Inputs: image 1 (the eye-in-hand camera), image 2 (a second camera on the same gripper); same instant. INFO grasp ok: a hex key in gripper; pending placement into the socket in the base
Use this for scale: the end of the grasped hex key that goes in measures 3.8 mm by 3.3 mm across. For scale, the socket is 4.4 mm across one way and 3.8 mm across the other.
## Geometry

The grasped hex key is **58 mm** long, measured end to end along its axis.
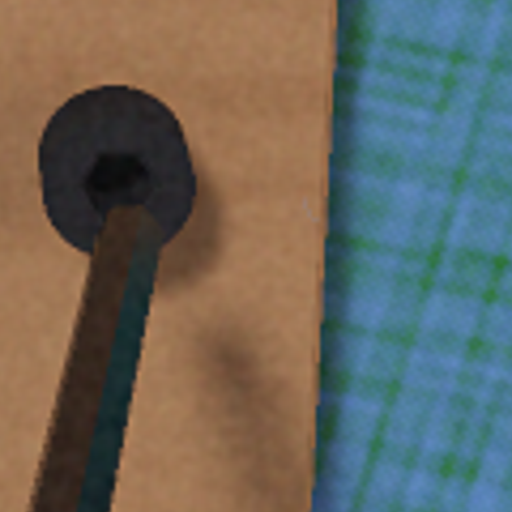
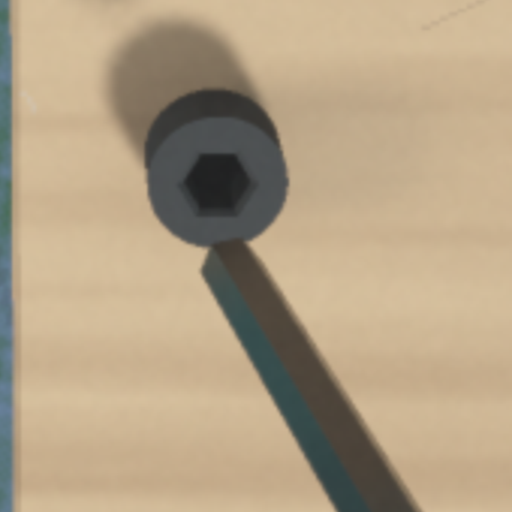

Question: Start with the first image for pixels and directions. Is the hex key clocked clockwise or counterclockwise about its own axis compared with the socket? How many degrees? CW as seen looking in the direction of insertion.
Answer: counterclockwise, 10°
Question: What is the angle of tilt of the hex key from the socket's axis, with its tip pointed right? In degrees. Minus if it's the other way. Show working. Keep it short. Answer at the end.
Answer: Tip at x=130, y=232
30 mm back along its center line: x=71, y=495
If it were straight, that would be at x=180, y=493
The difference has a component of 107.4 px left
At about 22.59 px/mm, that's 107.4 / 22.59 = 4.8 mm
Its rear end leans asin(4.8 / 30) = 9° that way, so its tip points right
=> 9
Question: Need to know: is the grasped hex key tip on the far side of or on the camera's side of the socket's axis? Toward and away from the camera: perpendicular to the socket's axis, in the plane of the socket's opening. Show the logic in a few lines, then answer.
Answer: The first image: tip at x=130, y=232, socket at x=118, y=189
The second image: tip at x=229, y=263, socket at x=217, y=183
Let g be the gap along the axis, d the offset away from the first image's camera, and s the offset to the right in the first image
s ≈ 0.2 mm
In the first image it looks 2.5 mm out along the axis: 0.37 g + 0.93 d = 2.5
In the second image it looks 4.8 mm out along the axis: 0.36 g - 0.93 d + 0.01 s = 4.8
Solving: g = 10.0 mm, d = -1.3 mm
=> camera's side
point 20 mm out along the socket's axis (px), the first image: x=146, y=332
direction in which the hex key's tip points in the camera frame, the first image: [0.16, -0.32, 0.93]
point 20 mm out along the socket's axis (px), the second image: x=240, y=311
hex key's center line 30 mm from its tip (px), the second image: x=369, y=496
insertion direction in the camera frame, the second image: [0.00, -0.31, 0.95]
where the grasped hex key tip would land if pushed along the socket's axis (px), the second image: x=218, y=203
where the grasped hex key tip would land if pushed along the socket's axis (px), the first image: x=118, y=167
